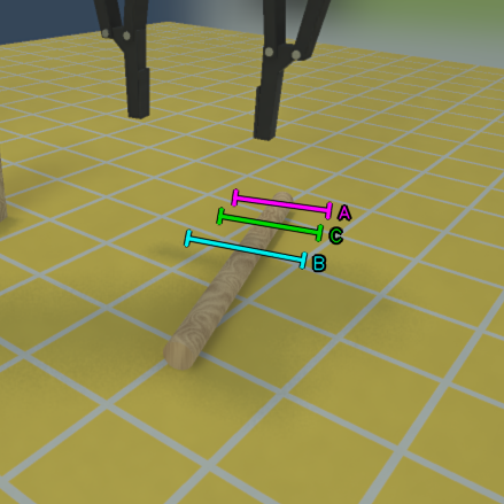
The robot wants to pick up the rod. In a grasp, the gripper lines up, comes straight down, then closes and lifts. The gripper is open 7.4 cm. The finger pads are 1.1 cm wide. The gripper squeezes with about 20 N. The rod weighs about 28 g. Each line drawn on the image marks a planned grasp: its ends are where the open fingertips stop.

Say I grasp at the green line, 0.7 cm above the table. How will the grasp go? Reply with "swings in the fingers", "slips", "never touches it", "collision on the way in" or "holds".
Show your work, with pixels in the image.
Open fingertips: [220, 216] and [319, 233]
Way in: clear.
The fingers overlap it by 0.9 cm from their tips.
Width at the pads: 1.6 cm
Once gripped, the pads press on it head-on.
Weight: about 28 g
Center of mass: [242, 261], 6.4 cm horizontally from the middle of where it's gripped
The pads can hold that.
Answer: holds
